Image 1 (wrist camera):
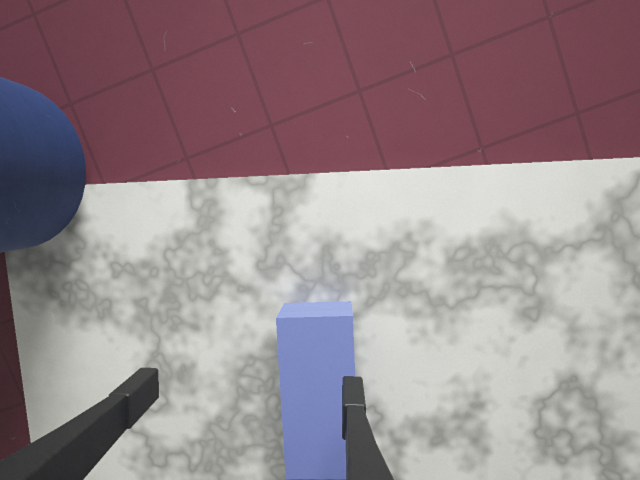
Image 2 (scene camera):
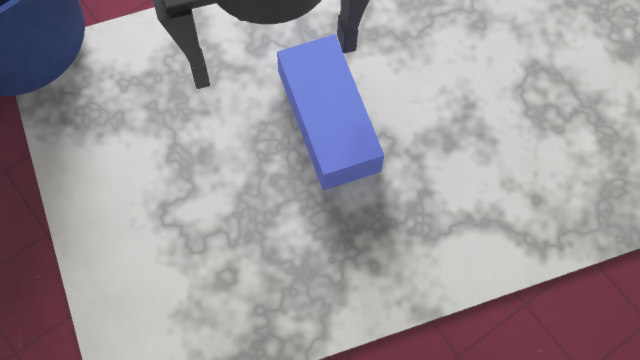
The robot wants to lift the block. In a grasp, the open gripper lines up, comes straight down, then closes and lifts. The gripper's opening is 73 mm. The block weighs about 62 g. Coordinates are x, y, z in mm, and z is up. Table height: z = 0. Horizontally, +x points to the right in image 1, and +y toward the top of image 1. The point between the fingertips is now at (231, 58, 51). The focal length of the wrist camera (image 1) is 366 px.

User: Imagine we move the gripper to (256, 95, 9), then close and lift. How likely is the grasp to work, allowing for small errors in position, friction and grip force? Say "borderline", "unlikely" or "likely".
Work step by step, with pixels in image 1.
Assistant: Open fingertips: (246, 272) and (393, 276)
Their height above the table: 9 mm
Way in: clear.
Between the pads: nothing. They close 11 mm to the side of it.
Answer: unlikely
